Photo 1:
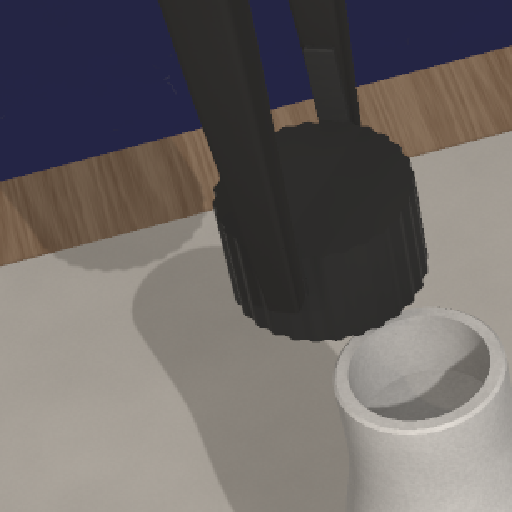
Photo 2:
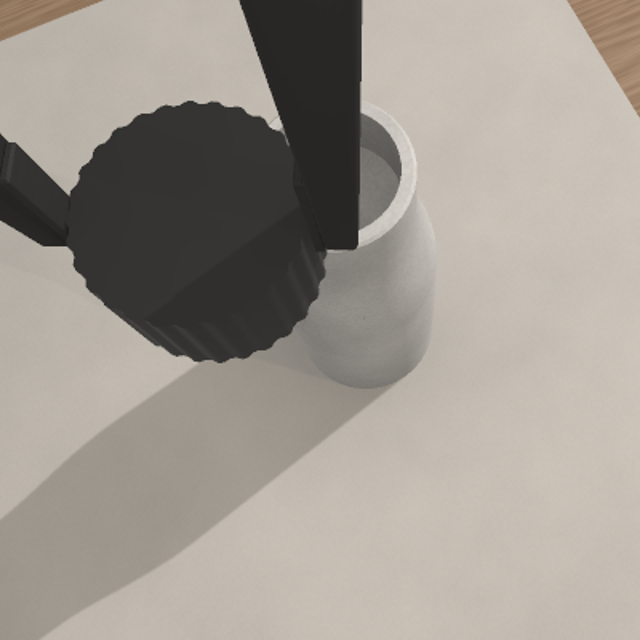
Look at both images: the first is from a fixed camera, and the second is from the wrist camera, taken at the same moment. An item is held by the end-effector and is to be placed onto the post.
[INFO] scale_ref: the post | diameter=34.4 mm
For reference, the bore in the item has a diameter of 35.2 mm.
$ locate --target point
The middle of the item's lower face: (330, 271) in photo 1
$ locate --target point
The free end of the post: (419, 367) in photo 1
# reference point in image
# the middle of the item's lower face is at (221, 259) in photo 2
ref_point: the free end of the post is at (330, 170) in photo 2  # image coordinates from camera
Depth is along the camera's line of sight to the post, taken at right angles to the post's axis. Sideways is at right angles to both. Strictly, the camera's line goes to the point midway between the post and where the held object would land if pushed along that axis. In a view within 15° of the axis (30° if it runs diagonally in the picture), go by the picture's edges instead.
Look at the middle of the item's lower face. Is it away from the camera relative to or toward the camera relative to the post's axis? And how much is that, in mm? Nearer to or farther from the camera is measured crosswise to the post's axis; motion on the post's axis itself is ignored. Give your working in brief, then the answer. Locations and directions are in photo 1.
Photo 1: leading end at (330, 271), post at (419, 367)
Photo 2: leading end at (221, 259), post at (330, 170)
Let g be the gap along the axis, d the offset away from photo 1's camera, and s the offset to the right in photo 1
s ≈ -13.0 mm
In photo 1 it looks 22.1 mm out along the axis: 0.7 g + 0.71 d + 0.01 s = 22.1
In photo 2 it looks -23.4 mm across the axis (right is positive): -0.99 d - 0.12 s = -23.4
Solving: g = 6.2 mm, d = 25.2 mm
Answer: away, 25.2 mm
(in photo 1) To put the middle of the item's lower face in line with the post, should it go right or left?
right
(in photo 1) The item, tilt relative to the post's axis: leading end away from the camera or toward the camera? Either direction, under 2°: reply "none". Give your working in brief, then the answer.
If it were straight, the item would be seen about 47° from end-on
It's seen about 47° from end-on
Its upper end leans 47 - 47 = 0°
Answer: none
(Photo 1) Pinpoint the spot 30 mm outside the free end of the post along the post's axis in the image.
(396, 256)
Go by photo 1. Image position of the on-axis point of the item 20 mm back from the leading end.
(315, 197)
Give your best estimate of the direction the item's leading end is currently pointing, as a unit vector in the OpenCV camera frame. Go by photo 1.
[0.06, 0.66, 0.75]
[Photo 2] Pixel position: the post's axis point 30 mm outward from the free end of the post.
(311, 88)
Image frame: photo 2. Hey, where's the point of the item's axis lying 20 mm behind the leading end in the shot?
(191, 215)
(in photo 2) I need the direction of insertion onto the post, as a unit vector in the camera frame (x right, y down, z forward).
[0.04, 0.29, 0.96]
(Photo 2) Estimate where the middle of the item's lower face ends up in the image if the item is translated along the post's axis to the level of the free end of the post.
(229, 270)
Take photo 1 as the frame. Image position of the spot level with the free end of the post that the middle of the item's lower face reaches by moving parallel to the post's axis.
(335, 293)
